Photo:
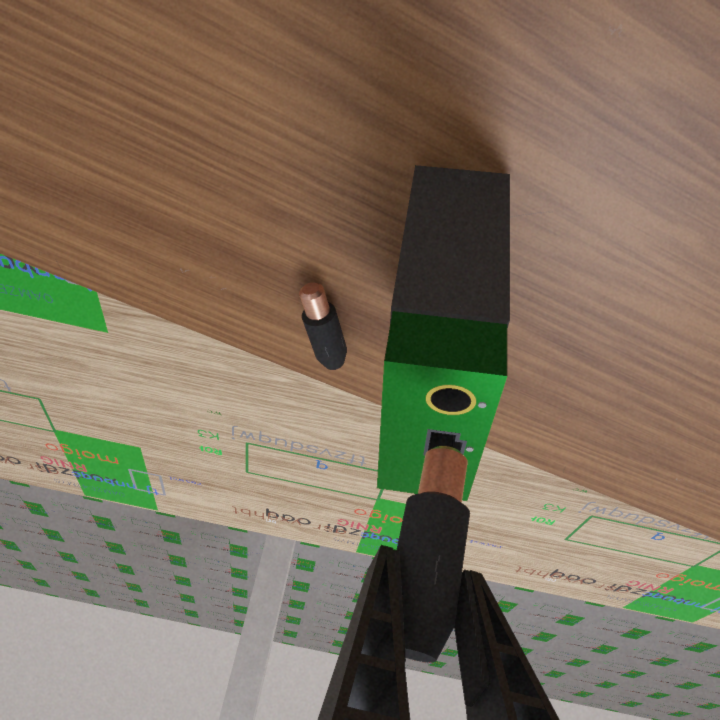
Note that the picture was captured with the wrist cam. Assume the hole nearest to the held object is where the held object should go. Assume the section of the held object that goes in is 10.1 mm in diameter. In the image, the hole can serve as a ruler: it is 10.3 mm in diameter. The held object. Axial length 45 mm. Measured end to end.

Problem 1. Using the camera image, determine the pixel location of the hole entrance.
(450, 400)
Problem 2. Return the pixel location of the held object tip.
(447, 453)
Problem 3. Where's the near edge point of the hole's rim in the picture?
(451, 388)
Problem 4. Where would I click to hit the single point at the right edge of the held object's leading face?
(462, 455)
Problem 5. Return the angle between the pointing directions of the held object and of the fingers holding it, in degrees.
28
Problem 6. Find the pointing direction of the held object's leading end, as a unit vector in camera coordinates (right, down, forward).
[0.23, -0.80, 0.56]
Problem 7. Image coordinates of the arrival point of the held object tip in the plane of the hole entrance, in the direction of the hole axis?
(451, 400)
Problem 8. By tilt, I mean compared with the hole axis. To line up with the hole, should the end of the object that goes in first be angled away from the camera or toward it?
away
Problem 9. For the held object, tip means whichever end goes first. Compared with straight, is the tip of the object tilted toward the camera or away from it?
The tip is tilted 3° toward the camera.
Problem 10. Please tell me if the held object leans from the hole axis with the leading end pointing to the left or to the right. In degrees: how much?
5 degrees right
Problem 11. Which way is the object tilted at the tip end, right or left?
Right
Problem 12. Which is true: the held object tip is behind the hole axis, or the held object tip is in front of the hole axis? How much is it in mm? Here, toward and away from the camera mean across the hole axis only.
0 mm
